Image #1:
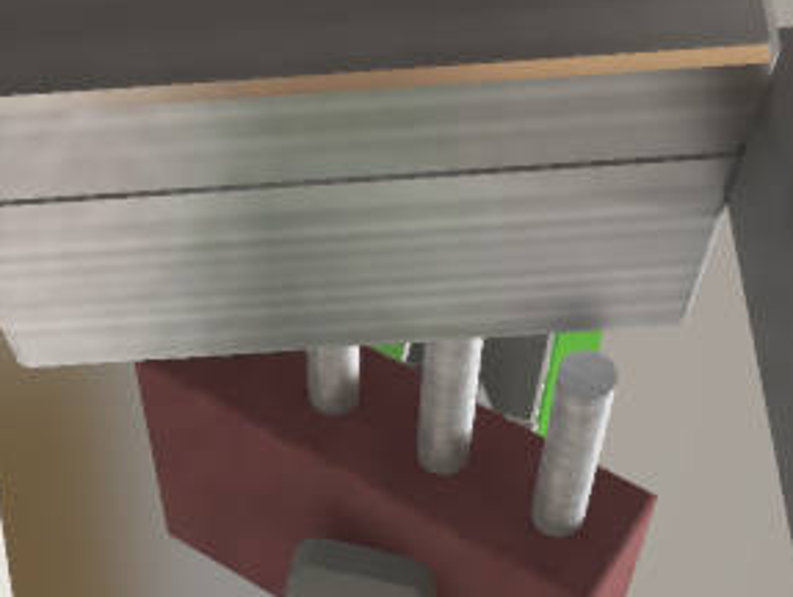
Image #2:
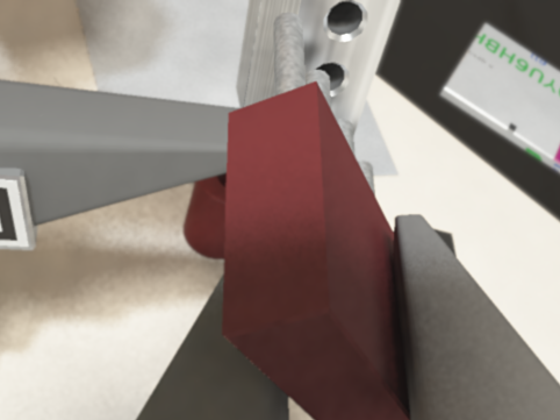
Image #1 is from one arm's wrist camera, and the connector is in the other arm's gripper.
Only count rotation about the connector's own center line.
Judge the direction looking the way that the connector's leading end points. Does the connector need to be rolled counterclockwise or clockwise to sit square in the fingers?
Clockwise

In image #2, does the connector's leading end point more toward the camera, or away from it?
Away

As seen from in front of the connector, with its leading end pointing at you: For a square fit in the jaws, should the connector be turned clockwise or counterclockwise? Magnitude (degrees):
19° counterclockwise

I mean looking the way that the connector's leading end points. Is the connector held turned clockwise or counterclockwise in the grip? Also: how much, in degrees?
19° counterclockwise
